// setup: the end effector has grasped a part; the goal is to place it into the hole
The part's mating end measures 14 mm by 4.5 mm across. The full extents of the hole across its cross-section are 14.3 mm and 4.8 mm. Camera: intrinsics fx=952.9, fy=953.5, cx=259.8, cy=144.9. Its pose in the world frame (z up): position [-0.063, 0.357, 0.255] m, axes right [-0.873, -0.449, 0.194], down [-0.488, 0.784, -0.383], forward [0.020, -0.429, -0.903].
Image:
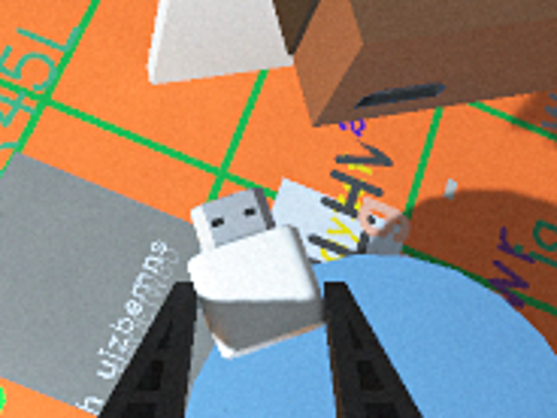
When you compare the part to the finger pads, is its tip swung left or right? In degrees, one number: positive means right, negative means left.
-20
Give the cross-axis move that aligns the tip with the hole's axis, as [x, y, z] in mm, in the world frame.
[-18.6, -16.3, 32.0]
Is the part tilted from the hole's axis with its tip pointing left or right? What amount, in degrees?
Left, 6°
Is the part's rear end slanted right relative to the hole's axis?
Yes
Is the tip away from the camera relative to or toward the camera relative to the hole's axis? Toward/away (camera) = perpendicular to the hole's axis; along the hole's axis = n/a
Away
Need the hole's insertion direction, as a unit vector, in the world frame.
[0.66, -0.75, 0.00]
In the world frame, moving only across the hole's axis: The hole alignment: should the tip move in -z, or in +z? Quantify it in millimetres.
+z, 32.0 mm
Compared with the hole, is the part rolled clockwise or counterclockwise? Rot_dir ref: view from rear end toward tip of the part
Counterclockwise
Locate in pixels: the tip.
[226, 199]
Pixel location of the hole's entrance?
[402, 94]
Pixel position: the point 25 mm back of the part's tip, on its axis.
[272, 328]
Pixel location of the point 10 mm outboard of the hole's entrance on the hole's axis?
[420, 151]
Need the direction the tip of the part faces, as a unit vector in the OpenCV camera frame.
[-0.33, -0.89, 0.31]
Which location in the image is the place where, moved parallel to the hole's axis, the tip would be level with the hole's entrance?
[223, 187]
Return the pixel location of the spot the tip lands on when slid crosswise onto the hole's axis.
[406, 107]
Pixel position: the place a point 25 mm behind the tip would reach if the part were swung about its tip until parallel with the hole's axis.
[258, 332]
